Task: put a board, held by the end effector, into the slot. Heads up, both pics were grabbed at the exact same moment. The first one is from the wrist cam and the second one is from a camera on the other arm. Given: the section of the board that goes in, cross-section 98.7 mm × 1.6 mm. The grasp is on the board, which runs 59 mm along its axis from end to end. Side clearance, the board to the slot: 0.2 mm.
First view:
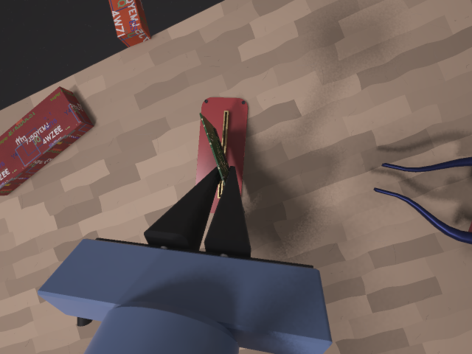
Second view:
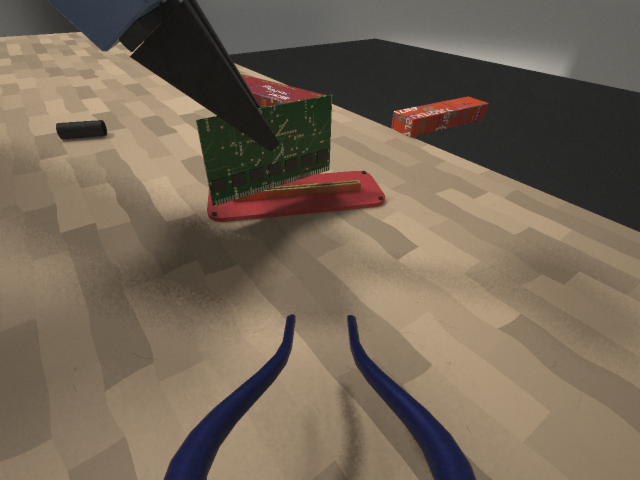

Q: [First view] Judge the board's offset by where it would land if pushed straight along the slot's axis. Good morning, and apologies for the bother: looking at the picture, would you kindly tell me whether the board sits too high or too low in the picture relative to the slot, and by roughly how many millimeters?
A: Too low, by 19.1 mm

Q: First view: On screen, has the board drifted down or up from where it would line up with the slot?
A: Down

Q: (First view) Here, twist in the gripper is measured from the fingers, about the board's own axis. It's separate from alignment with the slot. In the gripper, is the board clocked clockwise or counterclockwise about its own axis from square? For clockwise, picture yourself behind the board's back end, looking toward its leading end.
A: counterclockwise

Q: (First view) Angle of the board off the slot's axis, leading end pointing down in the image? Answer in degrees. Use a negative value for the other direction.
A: 0.0

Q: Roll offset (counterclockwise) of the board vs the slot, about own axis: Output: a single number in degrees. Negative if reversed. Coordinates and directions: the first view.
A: +23.8

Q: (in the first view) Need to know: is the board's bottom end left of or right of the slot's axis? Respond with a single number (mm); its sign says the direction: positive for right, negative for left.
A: +9.6

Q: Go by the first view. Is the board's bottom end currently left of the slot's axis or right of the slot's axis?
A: right
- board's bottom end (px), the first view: (229, 170)
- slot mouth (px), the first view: (222, 154)
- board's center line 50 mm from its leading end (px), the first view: (220, 168)
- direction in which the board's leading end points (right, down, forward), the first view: [0.13, 0.01, 0.99]
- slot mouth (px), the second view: (298, 186)
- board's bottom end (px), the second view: (275, 186)
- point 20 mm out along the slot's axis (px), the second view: (297, 163)
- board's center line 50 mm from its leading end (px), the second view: (271, 119)
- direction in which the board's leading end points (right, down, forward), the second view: [-0.02, 0.79, 0.61]
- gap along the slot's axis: 7.8 mm
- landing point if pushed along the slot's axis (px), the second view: (276, 195)
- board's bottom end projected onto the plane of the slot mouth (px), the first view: (231, 170)

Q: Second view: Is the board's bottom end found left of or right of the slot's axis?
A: left

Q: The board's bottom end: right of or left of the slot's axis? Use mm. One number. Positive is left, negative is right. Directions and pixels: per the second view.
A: +16.9
